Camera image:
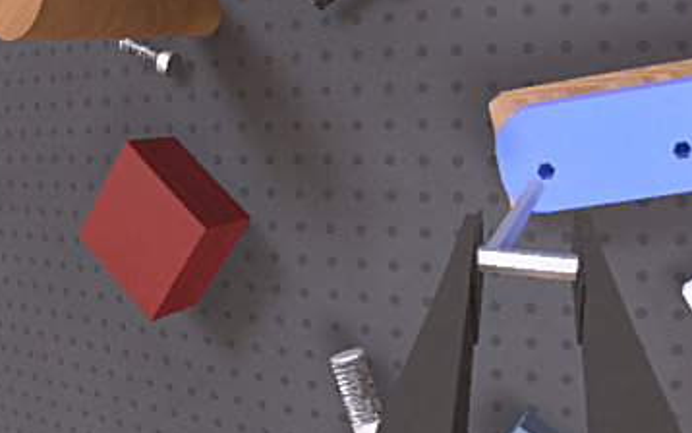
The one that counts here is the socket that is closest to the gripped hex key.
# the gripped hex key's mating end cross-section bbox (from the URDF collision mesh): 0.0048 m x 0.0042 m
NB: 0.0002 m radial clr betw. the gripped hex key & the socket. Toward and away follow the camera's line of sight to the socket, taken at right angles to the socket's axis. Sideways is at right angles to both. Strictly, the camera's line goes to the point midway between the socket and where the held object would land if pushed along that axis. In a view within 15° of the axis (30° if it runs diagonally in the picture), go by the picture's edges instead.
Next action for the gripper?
Twist the gripped hex key 13 degrees anticlockwise, as seen from its rear end. Then push it straight in.
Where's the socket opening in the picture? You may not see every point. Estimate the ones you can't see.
[546, 171]
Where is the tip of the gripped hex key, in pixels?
[536, 186]
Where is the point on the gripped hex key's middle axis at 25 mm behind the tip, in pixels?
[515, 220]
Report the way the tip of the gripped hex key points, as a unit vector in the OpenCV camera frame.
[0.19, -0.27, 0.94]
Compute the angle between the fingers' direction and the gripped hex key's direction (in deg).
17
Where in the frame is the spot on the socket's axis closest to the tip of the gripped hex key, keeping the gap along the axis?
[536, 187]
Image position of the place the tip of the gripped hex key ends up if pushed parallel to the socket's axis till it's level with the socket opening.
[545, 170]
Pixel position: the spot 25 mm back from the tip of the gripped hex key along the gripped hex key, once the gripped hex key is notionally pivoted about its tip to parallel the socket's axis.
[515, 219]
